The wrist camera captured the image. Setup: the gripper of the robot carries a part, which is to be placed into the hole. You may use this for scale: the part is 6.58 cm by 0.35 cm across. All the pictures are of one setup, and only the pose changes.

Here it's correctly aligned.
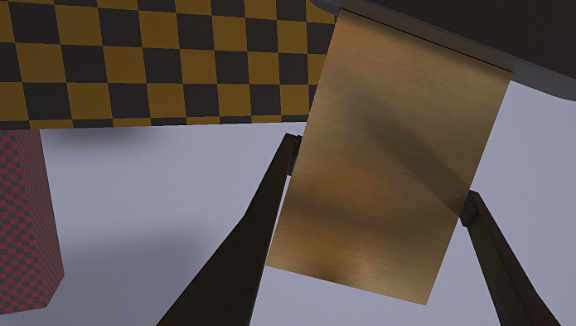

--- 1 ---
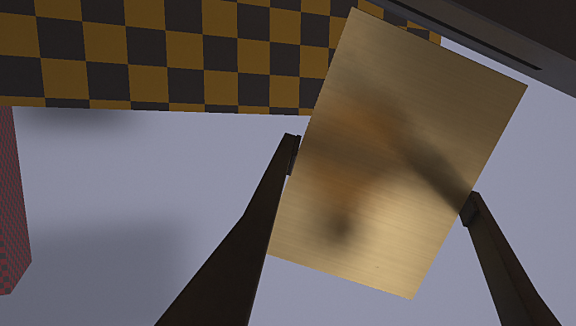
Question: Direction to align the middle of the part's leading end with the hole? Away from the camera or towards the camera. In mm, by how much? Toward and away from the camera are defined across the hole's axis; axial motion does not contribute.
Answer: 10 mm towards

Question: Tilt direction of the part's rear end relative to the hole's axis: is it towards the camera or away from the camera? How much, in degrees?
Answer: 10° away
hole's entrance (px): (451, 28)
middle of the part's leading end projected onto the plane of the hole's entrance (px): (447, 35)
